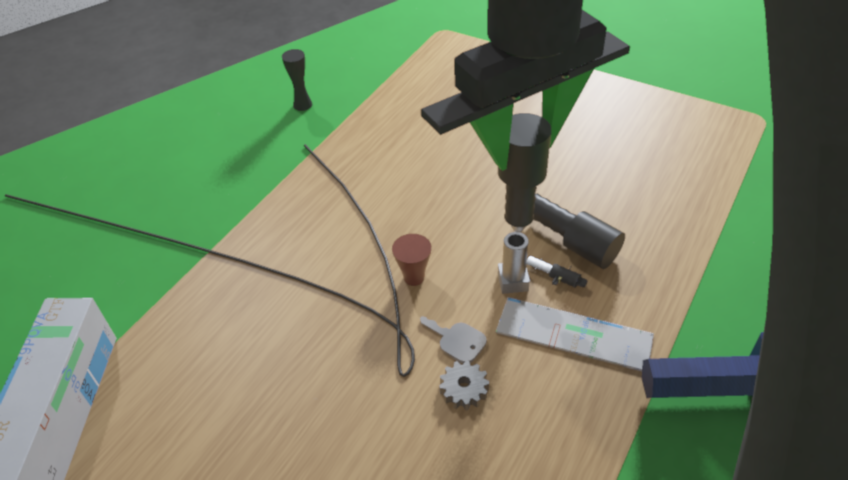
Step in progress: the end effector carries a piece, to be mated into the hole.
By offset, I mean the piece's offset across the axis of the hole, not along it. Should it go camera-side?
No.
